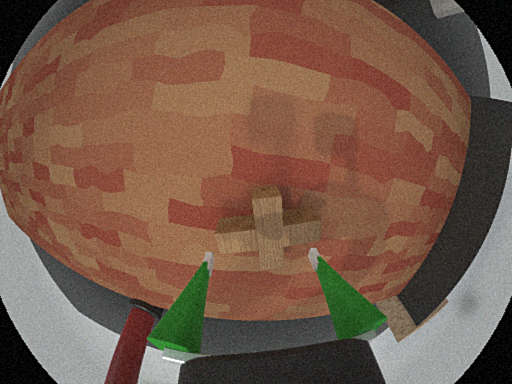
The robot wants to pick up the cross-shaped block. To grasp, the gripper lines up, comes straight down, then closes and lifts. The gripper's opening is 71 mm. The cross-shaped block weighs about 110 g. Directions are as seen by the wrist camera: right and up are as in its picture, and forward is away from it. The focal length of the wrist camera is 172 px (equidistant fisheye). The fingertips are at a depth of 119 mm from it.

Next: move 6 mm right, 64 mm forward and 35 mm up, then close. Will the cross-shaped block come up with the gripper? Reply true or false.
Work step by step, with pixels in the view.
Open fingertips: (233, 202) and (298, 201)
Their height above the table: 16 mm
Way in: clear.
The fingers overlap it by 17 mm from their tips.
Width at the pads: 29 mm
Once gripped, the pads press on it about 5° from head-on.
Weight: about 110 g
Center of mass: (268, 230), 36 mm horizontally from the middle of where it's gripped
The pads can hold that.
Answer: true

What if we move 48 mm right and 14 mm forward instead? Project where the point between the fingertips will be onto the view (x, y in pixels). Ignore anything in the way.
(318, 247)

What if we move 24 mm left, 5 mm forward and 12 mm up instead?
(229, 238)

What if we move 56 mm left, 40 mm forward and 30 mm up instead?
(202, 208)

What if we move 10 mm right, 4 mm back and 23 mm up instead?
(277, 225)

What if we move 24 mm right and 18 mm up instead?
(295, 231)

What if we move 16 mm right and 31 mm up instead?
(285, 213)

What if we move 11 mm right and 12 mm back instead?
(279, 261)

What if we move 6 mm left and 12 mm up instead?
(254, 240)
